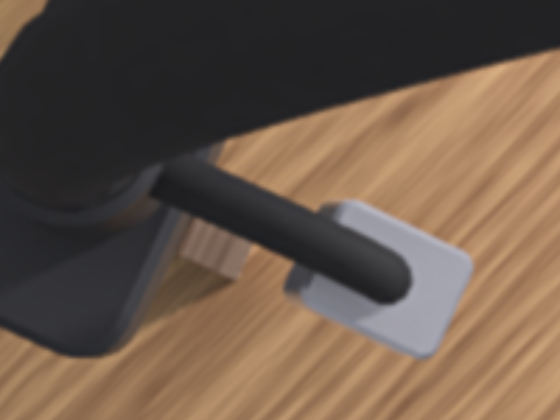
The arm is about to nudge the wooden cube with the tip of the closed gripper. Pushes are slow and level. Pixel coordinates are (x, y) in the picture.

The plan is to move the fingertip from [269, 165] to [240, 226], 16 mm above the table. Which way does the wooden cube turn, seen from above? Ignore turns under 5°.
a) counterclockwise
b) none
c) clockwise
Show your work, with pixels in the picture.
In the picture, it goes mostly down.
The center of mass is at [220, 239].
The push's line passes right of the center of mass.
Pushing down, right of the center of mass, turns it clockwise.
Answer: c
